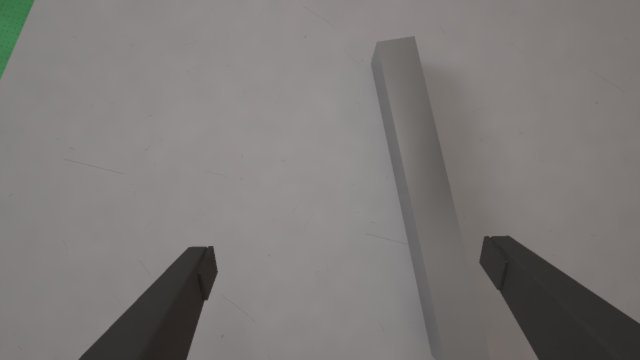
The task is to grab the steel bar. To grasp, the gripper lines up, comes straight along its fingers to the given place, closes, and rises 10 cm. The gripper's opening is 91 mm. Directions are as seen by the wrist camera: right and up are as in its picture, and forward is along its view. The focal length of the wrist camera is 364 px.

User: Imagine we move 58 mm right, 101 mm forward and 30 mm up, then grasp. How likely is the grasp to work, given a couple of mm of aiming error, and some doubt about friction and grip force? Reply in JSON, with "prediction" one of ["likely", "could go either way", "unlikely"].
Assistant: {"prediction": "likely"}

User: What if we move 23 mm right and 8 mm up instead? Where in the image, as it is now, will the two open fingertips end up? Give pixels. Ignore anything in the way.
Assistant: (283, 236) and (548, 227)

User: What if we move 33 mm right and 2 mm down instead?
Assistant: (311, 264) and (576, 254)

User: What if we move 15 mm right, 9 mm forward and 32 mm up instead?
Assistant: (262, 166) and (509, 158)

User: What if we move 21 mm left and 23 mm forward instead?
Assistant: (179, 246) and (403, 238)
